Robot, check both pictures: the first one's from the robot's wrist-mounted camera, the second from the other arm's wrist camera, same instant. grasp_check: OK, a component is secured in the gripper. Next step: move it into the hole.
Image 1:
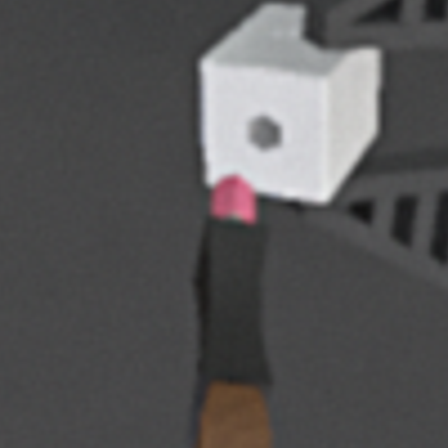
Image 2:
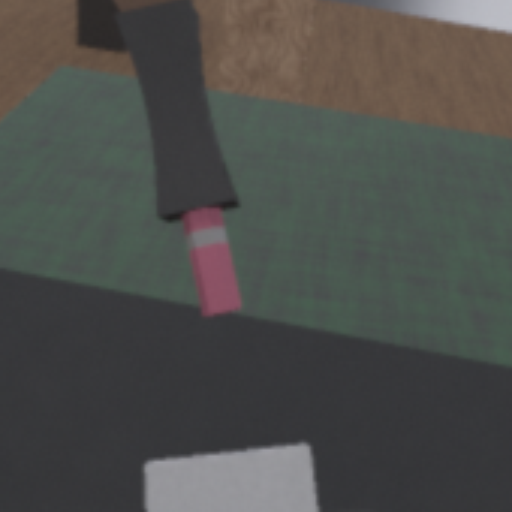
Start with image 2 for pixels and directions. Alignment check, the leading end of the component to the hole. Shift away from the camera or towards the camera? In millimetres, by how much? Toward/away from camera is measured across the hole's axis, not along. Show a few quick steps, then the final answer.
Image 2: tip at (222, 312), hole at (227, 469)
Image 1: tip at (232, 188), hole at (263, 133)
Let g be the gap along the axis, d the offset away from image 2's camera, and s the offset to the right in image 2
s ≈ 0.9 mm
In image 2 it looks 17.3 mm out along the axis: 0.98 g - 0.22 d = 17.3
In image 1 it looks 1.5 mm across the axis (right is positive): -0.81 d - 0.59 s = 1.5
Solving: g = 17.1 mm, d = -2.5 mm
Final answer: Away, 2.5 mm
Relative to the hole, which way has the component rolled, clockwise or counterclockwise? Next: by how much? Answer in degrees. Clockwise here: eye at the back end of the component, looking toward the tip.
Unclear from this view: probably between 27° clockwise and 2° counterclockwise. I'd look again from closer, or from another side.
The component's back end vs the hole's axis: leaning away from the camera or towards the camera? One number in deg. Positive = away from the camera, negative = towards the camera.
-20
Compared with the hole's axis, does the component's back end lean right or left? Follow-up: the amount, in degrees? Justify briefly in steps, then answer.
Tip at (222, 312)
30 mm back along its center line: (168, 60)
If it were straight, that would be at (203, 96)
The difference has a component of 31.7 px left
At about 8.32 px/mm, that's 31.7 / 8.32 = 3.8 mm
Its back end leans asin(3.8 / 30) = 7° that way, so its tip points right
Final answer: Left, 7°
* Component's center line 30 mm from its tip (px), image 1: (228, 372)
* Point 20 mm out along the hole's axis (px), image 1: (201, 202)
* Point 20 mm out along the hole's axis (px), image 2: (213, 298)
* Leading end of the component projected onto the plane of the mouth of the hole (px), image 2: (235, 463)
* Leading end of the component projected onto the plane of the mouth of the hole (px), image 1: (284, 130)
